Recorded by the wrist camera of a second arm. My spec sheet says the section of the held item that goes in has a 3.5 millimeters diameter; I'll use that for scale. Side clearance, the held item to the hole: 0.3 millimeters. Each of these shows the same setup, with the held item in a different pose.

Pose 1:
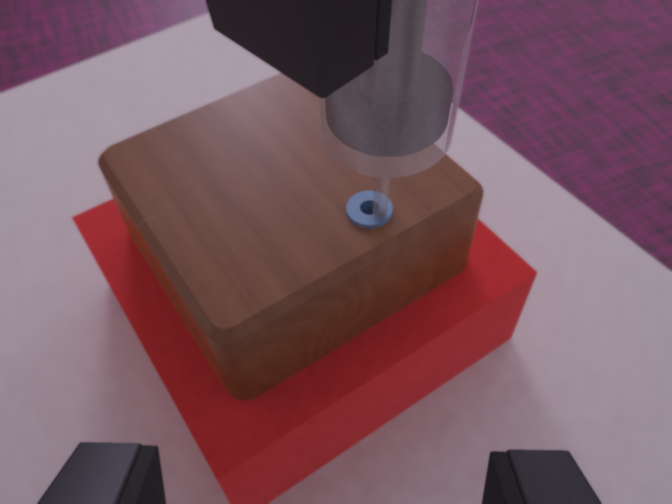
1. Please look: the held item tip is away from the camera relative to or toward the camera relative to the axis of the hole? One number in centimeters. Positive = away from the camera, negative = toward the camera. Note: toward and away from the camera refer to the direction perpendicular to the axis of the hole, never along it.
-0.19

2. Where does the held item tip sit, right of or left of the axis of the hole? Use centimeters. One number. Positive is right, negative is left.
0.22

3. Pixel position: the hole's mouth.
(369, 207)

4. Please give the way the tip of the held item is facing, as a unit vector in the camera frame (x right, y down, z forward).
[0.02, 0.58, 0.82]

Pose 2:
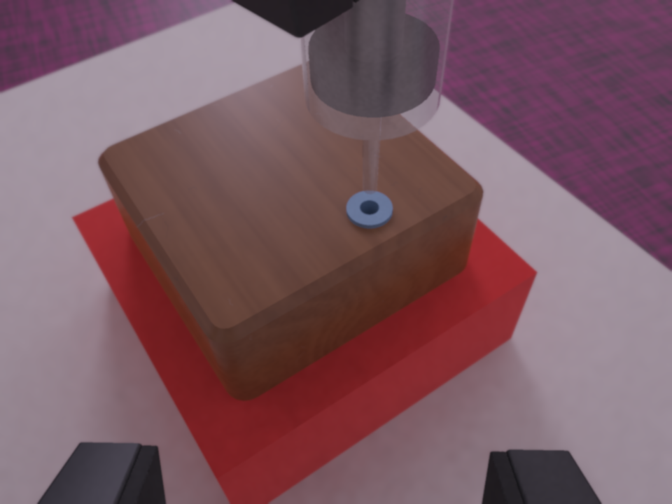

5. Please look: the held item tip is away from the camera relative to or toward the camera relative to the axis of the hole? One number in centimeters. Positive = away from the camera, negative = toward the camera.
0.00

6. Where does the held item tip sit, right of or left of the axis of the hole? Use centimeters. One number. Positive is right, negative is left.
0.00

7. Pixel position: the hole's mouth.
(369, 207)

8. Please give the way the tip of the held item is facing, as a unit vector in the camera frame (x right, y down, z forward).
[0.03, 0.60, 0.80]

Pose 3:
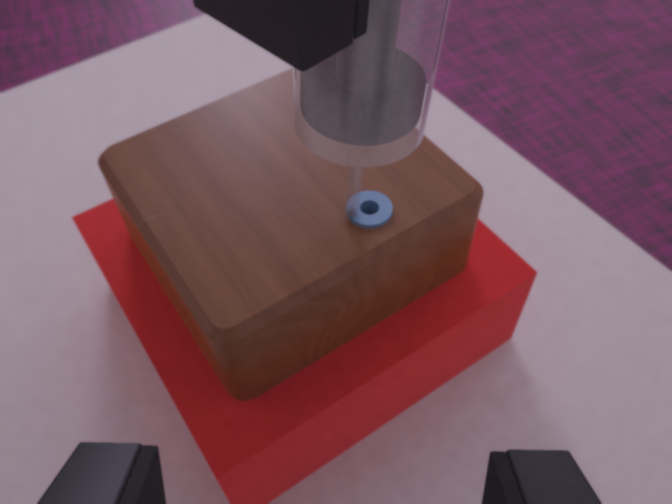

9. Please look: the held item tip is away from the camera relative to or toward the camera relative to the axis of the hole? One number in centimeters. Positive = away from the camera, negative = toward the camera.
-0.16

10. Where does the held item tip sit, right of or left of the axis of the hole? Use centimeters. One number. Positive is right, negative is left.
-0.39

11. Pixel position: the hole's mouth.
(369, 207)

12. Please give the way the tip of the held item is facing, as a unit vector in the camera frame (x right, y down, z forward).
[-0.04, 0.62, 0.78]

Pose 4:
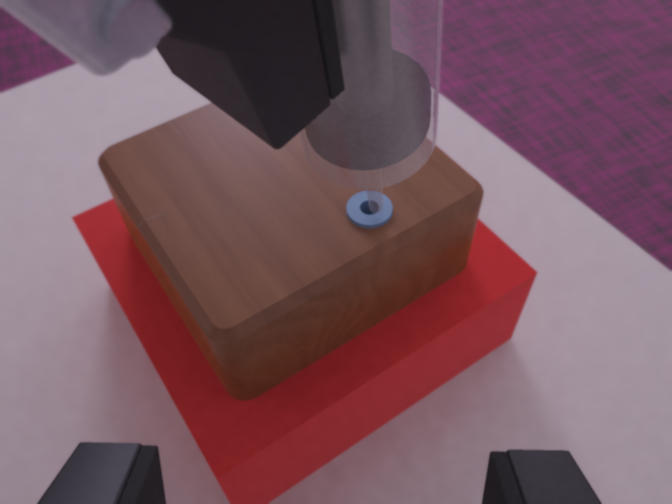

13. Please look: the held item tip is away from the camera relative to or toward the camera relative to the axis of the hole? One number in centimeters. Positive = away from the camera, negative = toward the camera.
-0.16

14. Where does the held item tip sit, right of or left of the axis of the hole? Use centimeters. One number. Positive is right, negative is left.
0.14

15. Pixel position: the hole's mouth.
(369, 207)

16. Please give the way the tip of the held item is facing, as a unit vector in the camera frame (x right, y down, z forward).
[0.12, 0.47, 0.87]

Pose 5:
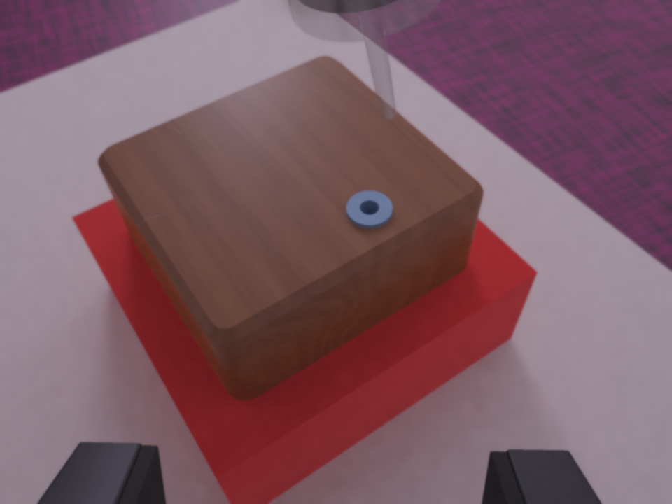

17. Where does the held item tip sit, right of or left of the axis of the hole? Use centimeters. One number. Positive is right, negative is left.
0.29

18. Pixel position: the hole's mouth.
(369, 207)

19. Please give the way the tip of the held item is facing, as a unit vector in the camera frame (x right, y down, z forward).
[0.21, 0.58, 0.79]

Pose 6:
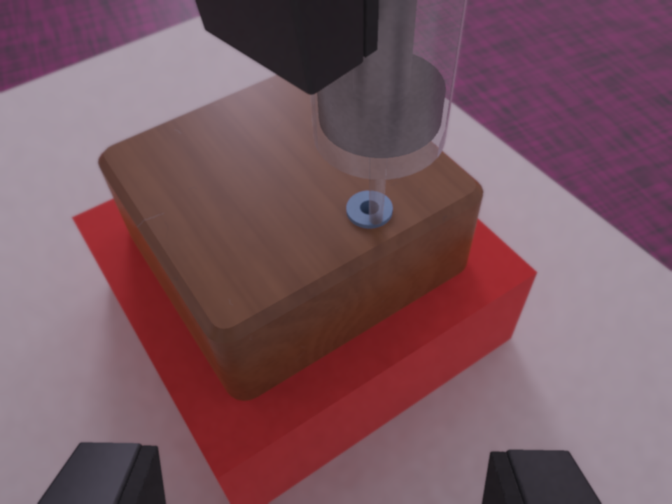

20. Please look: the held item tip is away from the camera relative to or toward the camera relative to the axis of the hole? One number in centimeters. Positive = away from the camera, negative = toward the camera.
-0.35

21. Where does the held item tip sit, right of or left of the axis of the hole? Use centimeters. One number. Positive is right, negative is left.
0.14

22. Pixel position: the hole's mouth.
(369, 207)

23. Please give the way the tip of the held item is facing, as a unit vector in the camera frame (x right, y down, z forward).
[0.03, 0.60, 0.80]

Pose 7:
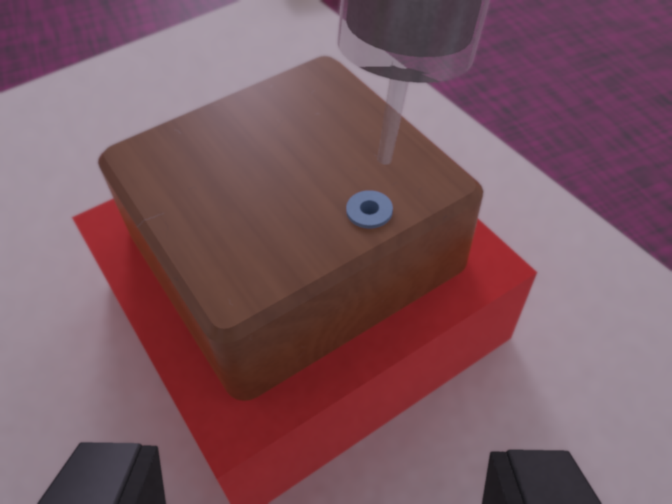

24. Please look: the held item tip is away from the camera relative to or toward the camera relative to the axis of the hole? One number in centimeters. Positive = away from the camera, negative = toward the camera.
0.21

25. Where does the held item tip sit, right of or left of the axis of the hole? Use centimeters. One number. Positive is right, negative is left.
0.27

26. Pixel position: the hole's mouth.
(369, 207)

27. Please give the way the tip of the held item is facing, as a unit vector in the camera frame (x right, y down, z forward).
[-0.09, 0.70, 0.71]

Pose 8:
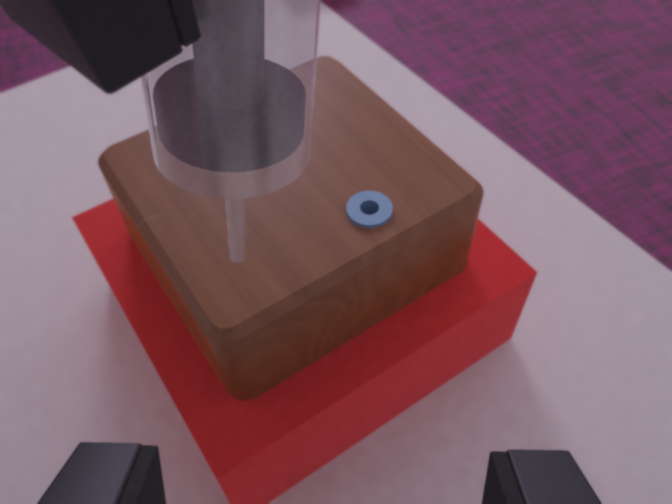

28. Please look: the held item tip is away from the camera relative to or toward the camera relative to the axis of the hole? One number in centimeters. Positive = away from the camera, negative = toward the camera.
-1.82

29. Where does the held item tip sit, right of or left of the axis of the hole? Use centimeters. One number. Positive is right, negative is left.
-2.64

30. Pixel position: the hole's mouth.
(369, 207)

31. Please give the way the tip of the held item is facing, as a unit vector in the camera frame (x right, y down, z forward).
[-0.08, 0.69, 0.72]
